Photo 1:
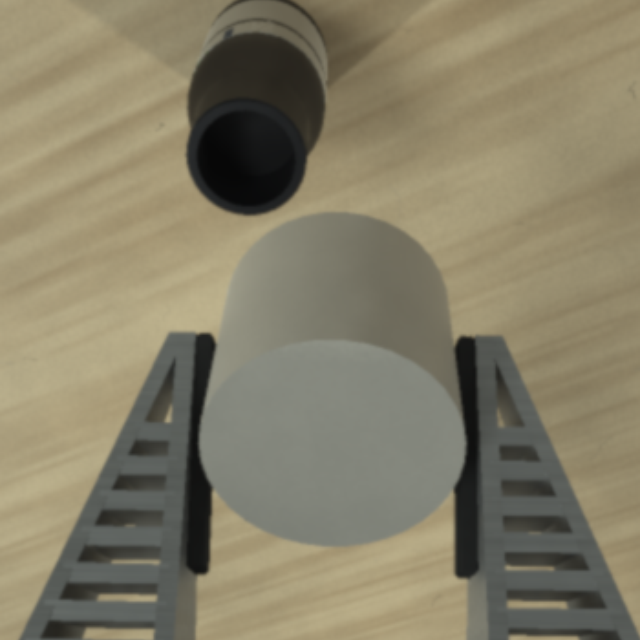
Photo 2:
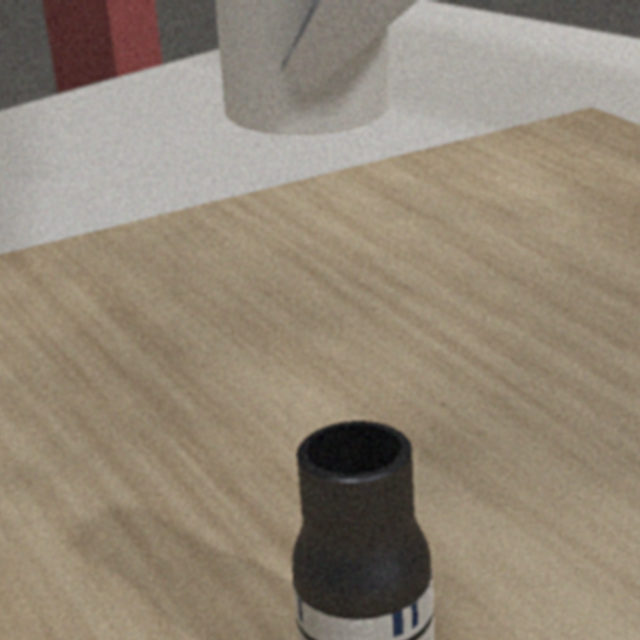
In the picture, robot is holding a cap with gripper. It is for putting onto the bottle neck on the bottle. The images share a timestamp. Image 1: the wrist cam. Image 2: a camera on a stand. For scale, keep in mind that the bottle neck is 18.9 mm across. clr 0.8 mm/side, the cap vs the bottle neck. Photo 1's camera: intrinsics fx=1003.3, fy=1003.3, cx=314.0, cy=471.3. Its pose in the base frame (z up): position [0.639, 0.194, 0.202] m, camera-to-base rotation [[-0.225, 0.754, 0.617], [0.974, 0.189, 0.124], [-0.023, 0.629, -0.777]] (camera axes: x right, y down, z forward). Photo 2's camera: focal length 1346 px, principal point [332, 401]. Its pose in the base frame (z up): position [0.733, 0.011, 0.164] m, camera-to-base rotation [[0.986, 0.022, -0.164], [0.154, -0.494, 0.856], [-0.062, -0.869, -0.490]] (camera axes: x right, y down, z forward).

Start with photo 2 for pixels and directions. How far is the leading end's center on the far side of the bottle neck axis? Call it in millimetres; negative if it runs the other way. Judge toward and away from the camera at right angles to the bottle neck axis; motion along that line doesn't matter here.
14.2
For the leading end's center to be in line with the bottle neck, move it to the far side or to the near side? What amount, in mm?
near side, 14.2 mm
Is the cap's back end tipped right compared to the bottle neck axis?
yes
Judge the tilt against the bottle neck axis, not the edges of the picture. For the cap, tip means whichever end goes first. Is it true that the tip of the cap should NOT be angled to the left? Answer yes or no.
yes
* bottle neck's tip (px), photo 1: [246, 159]
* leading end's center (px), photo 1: [336, 313]
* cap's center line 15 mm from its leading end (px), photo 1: [334, 391]
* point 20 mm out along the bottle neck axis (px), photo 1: [235, 215]
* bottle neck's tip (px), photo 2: [354, 448]
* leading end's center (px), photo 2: [306, 108]
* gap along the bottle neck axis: 52.3 mm
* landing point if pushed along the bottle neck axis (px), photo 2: [328, 407]
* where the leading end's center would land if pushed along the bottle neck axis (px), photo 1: [338, 140]
